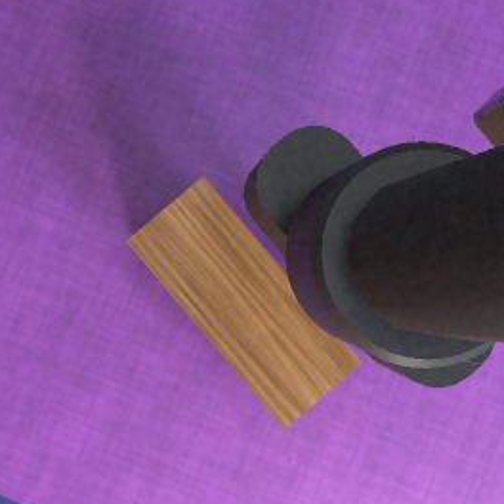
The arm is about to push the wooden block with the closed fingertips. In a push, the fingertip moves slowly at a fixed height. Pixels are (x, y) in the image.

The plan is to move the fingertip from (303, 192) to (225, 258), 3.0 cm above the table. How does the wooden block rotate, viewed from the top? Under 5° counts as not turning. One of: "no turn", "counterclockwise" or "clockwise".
counterclockwise
